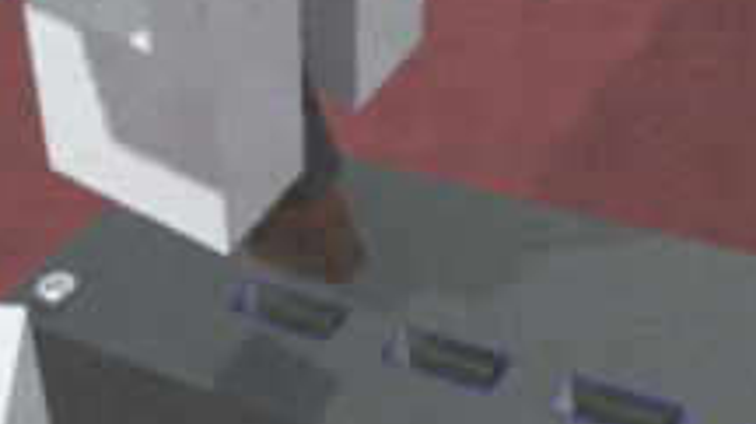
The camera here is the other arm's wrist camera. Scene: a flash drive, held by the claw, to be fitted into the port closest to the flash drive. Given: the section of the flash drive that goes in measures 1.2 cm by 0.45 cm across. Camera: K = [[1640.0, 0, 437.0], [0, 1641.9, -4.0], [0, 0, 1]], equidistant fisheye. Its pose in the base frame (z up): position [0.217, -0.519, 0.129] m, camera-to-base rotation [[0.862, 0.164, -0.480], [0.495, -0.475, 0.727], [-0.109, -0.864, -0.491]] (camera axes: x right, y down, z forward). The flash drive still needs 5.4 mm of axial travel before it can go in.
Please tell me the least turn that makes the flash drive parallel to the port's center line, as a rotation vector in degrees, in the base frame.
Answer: [-7, 9, 0]
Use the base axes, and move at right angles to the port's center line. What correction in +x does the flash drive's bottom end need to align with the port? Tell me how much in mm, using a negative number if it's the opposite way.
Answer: -2.4
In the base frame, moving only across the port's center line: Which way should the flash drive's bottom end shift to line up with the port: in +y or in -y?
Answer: -y
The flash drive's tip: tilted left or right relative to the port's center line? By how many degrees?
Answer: 11° right
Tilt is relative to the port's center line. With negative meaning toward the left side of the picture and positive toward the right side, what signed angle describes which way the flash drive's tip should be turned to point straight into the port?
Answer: -11°
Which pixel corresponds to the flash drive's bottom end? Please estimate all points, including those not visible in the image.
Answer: (312, 264)
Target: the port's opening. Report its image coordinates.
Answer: (289, 309)
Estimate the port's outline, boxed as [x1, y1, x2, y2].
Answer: [228, 280, 352, 340]
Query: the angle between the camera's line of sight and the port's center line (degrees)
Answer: 51
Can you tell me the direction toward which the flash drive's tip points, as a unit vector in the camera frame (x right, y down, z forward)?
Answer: [0.30, 0.82, 0.50]
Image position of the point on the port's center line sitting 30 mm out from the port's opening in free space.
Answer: (240, 73)
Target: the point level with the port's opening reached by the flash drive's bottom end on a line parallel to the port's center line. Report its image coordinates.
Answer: (319, 303)
